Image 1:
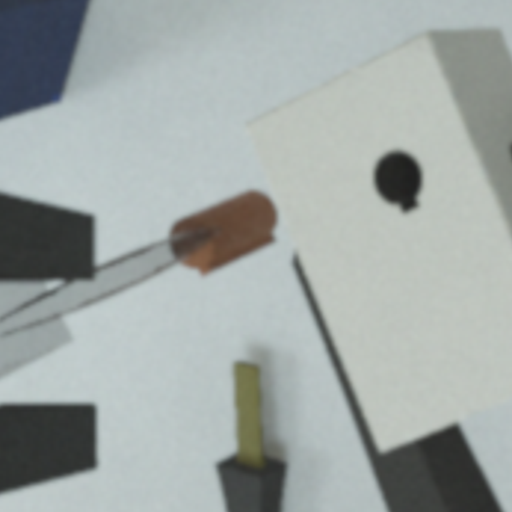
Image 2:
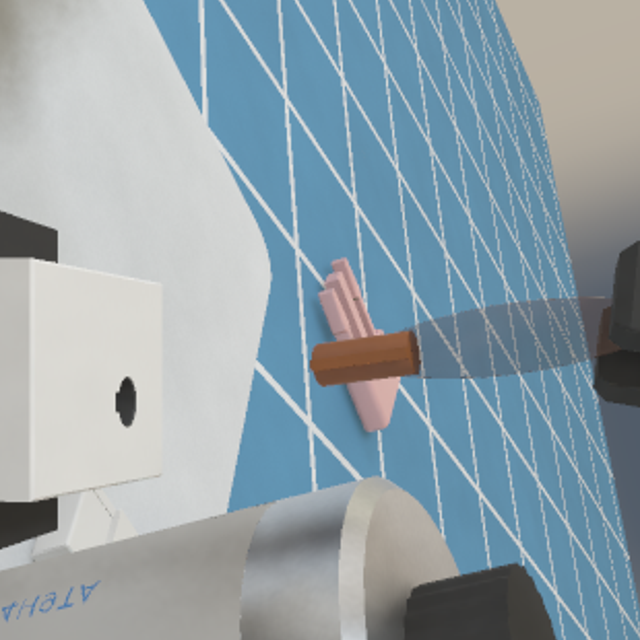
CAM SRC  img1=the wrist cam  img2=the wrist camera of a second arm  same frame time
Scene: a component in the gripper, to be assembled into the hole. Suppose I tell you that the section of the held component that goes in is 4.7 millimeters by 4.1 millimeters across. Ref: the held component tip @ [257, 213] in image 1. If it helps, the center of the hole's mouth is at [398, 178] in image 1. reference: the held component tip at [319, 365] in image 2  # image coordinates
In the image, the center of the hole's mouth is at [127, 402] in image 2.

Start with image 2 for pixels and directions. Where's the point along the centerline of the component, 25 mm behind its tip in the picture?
[585, 328]
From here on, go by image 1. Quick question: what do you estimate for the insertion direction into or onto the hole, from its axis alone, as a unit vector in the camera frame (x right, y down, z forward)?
[0.40, -0.15, 0.90]
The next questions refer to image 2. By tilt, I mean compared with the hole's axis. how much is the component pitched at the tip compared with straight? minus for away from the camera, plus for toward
-6.3°
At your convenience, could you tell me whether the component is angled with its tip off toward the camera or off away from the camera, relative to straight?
Away
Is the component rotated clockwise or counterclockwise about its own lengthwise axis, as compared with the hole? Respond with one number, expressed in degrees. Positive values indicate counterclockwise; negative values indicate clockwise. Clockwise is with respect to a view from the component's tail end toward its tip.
+1.2
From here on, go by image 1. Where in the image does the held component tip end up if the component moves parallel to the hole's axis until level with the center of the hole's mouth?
[365, 193]
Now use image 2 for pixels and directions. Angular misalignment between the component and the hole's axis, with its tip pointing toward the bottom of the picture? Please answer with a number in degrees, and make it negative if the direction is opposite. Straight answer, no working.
+7.3
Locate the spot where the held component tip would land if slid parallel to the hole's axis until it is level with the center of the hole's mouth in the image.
[127, 365]
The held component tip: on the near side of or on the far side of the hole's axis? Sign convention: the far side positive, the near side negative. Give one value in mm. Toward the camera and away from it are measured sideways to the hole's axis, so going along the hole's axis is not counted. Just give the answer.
0
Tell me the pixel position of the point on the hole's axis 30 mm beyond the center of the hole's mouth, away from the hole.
[436, 403]
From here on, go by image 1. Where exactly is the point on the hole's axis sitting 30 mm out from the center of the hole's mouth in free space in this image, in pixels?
[220, 210]
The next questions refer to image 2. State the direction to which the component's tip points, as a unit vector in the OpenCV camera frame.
[-0.94, 0.13, 0.33]
